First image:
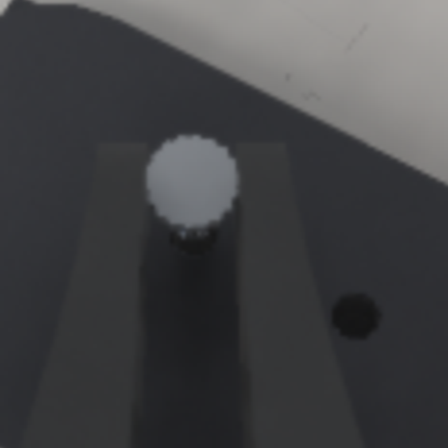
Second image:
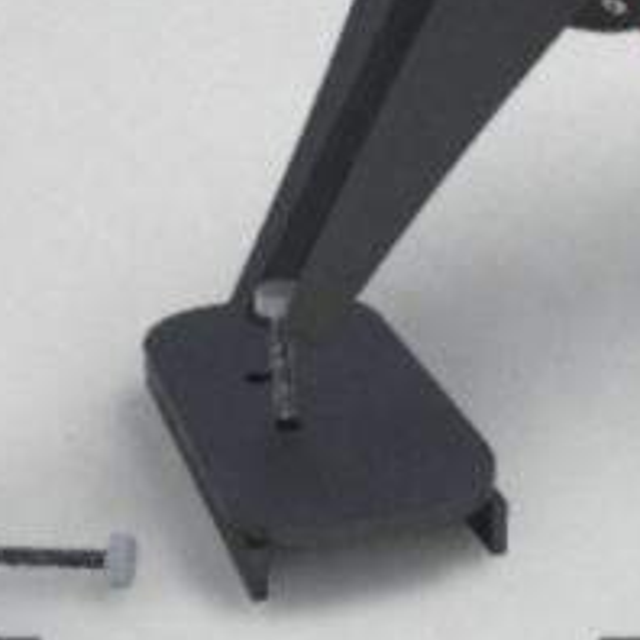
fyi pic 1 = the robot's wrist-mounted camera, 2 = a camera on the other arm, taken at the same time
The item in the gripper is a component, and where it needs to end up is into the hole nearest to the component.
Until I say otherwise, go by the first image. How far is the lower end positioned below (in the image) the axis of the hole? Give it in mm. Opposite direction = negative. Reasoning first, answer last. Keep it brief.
Lower end at (193, 223), hole at (193, 232)
Gap along the axis ≈ 2.8 mm
Pushed straight in, it lands at (194, 227)
Its miss has a component of 4.4 px toward the top of the picture
Scale that way ≈ 8.21 px/mm
Offset = 4.4 / 8.21 = 0.5 mm
Final answer: -0.5
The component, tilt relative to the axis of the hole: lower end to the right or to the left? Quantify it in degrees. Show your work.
Lower end at (193, 223)
20 mm back along its center line: (192, 191)
If it were straight, that would be at (191, 190)
The difference has a component of 1.1 px to the right
At about 9.57 px/mm, that's 1.1 / 9.57 = 0.1 mm
Its top leans asin(0.1 / 20) = 0° that way
Final answer: 0°
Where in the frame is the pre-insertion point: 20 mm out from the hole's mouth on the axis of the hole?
(191, 200)
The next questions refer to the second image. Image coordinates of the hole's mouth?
(288, 424)
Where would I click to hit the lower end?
(285, 412)
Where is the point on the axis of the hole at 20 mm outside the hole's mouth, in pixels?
(284, 330)
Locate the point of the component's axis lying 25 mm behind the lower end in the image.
(280, 293)
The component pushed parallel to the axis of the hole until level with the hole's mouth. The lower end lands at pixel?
(285, 425)
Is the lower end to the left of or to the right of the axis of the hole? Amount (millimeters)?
left, 0.4 mm
